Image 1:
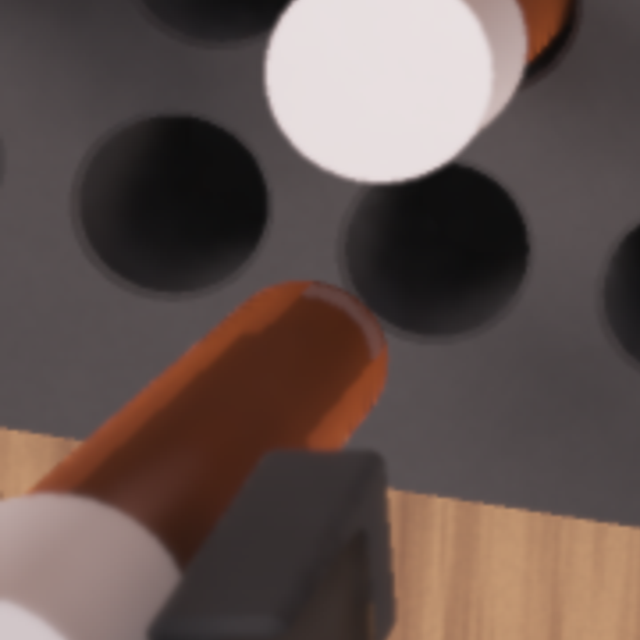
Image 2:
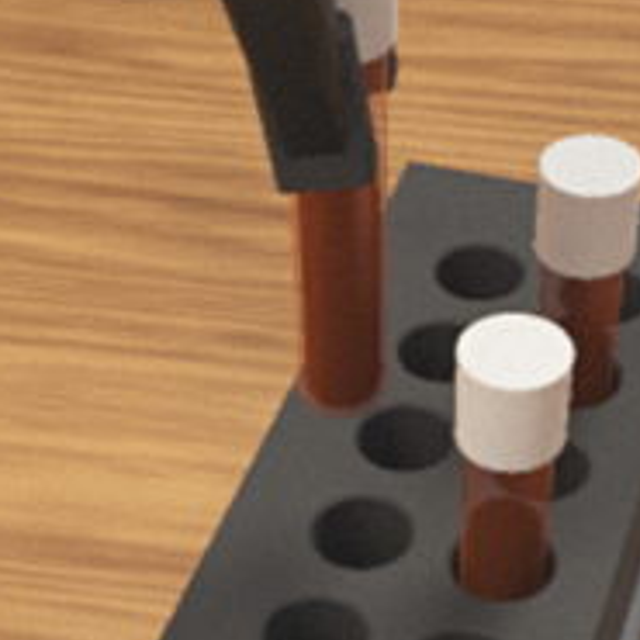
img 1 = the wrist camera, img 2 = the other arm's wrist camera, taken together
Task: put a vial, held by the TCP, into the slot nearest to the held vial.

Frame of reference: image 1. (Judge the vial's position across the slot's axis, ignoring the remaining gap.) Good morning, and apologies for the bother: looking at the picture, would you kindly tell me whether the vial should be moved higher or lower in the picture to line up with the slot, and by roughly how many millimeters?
Higher, by 2.4 mm
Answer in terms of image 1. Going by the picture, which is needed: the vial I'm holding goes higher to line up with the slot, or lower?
higher
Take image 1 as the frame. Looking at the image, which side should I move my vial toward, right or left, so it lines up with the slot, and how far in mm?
Right, 4.2 mm
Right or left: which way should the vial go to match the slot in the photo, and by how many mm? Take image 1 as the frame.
Right, 4.2 mm
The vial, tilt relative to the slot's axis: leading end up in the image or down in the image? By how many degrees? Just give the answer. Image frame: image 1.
0 deg
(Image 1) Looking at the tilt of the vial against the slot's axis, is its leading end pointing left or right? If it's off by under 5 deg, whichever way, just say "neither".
neither
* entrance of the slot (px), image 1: [436, 250]
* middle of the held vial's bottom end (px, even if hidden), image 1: [306, 357]
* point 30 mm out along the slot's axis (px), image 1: [330, 369]
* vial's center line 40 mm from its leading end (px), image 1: [88, 585]
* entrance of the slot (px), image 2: [362, 530]
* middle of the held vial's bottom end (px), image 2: [343, 391]
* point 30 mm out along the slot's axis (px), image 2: [357, 335]
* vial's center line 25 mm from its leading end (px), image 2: [339, 210]
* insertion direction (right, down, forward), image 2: [0.02, 0.66, 0.75]
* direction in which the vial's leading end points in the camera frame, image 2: [0.02, 0.66, 0.75]
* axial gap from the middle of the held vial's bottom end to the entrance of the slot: 18.2 mm
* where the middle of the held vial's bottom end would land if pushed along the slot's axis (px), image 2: [346, 505]
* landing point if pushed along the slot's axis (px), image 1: [373, 286]
